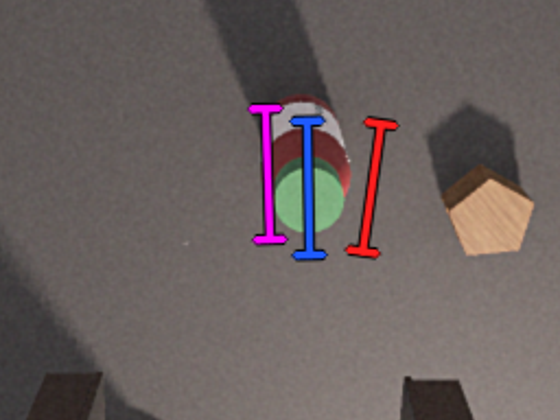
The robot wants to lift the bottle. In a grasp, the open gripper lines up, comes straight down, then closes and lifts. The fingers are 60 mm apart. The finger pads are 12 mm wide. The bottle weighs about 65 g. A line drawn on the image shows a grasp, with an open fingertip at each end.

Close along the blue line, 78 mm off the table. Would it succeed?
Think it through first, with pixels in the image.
Open fingertips: [307, 120] and [309, 255]
Way in: clear.
The fingers overlap it by 12 mm from their tips.
Width at the pads: 27 mm
Once gripped, the pads press on it head-on.
Weight: about 65 g
Center of mass: [303, 158], 1 mm horizontally from the middle of where it's gripped
The pads can hold that.
Answer: Yes
